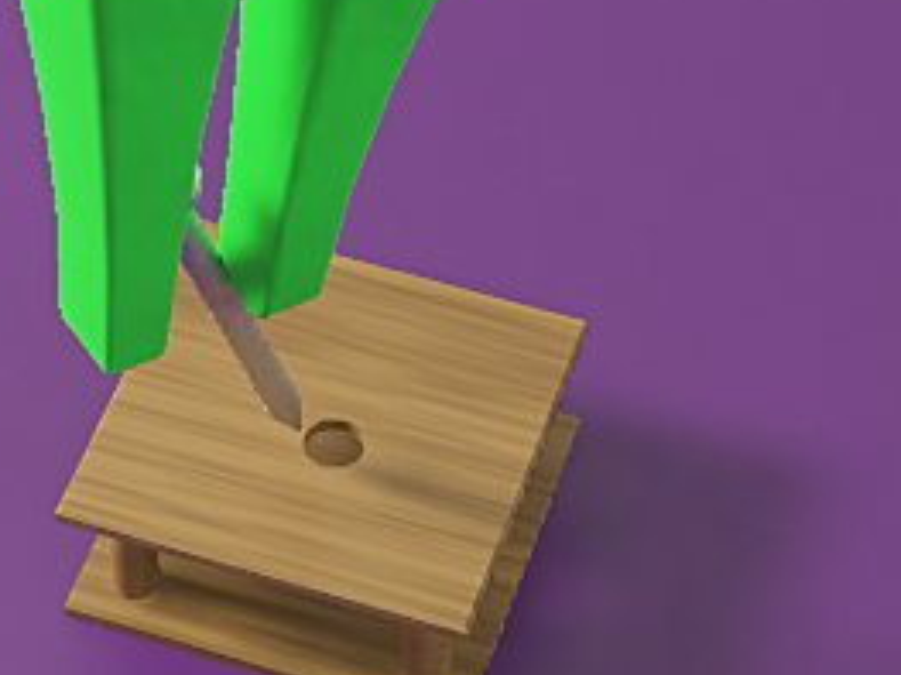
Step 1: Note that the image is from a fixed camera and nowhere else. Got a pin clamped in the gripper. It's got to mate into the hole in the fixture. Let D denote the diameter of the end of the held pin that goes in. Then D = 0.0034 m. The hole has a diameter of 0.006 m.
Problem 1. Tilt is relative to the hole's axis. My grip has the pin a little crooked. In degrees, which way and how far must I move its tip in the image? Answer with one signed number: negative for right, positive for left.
15°
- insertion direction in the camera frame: [0.03, 0.64, 0.77]
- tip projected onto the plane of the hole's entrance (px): (298, 450)
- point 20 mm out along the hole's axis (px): (335, 311)
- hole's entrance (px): (334, 443)
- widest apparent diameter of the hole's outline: 62 px
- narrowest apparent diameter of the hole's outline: 49 px
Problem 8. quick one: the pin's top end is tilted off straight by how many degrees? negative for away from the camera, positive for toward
+10°
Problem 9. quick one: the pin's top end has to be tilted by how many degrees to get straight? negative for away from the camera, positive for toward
-10°
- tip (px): (298, 429)
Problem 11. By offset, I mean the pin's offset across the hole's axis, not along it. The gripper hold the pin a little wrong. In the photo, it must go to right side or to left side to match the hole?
Right side
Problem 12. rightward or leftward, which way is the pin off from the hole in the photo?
leftward
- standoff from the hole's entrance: 3.4 mm
